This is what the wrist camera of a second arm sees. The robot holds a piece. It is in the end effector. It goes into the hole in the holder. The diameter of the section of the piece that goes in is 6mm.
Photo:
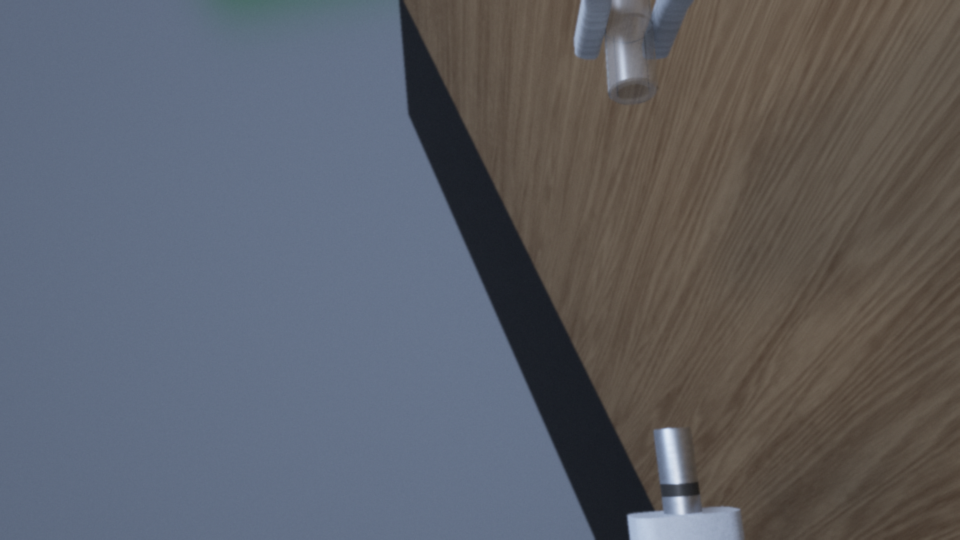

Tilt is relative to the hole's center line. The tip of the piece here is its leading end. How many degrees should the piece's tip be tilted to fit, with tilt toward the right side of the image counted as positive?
3°
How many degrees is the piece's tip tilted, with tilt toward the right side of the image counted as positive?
-3°
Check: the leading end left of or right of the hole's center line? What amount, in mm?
Right, 2.1 mm
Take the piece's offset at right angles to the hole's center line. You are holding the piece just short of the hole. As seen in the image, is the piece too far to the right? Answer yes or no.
Yes
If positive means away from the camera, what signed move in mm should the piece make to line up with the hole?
+2.1 mm
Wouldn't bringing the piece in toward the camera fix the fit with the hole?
No
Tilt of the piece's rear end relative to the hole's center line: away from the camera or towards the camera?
Away
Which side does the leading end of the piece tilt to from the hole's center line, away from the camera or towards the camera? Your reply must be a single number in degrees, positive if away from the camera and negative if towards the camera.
-5
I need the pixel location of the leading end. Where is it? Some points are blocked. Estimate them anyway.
(671, 428)
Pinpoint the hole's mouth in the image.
(633, 92)
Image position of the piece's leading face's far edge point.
(671, 428)
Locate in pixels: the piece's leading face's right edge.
(690, 427)
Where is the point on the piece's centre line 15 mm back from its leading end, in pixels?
(684, 525)
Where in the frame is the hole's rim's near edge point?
(632, 84)
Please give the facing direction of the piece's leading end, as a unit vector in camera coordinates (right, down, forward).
[-0.07, -0.97, 0.25]
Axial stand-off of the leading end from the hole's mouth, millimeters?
64.3 mm
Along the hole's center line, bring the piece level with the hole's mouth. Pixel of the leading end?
(643, 85)
